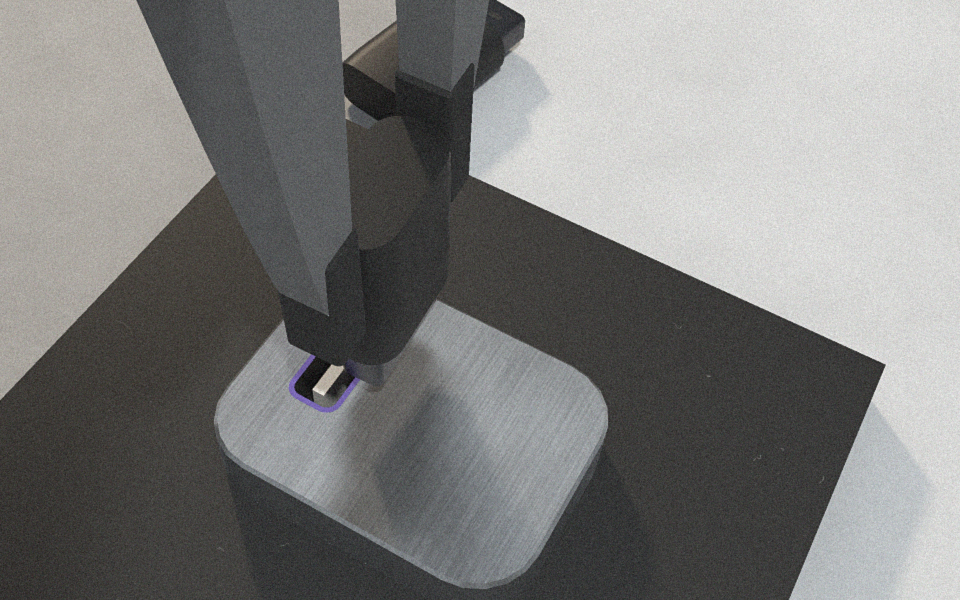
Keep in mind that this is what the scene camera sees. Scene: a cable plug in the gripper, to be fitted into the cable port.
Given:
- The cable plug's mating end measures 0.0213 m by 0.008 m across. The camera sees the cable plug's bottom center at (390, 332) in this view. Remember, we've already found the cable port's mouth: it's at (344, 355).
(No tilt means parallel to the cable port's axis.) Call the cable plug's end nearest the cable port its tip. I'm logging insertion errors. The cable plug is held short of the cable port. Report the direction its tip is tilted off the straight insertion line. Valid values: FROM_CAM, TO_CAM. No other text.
FROM_CAM

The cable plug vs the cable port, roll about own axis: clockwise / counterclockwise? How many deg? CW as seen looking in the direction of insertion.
Counterclockwise, 2°

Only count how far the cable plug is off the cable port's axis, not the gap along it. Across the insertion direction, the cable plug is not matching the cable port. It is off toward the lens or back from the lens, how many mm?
Toward the lens, 1.3 mm.

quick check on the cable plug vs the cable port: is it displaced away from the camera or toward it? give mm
toward the camera, 1.3 mm

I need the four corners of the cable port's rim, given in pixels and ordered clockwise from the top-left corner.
(357, 303), (395, 323), (330, 411), (289, 389)

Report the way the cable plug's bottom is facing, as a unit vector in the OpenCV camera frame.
[-0.04, 0.54, 0.84]

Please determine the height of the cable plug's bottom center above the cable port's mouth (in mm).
8.5 mm

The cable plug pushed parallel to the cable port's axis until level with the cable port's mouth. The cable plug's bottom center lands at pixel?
(391, 358)
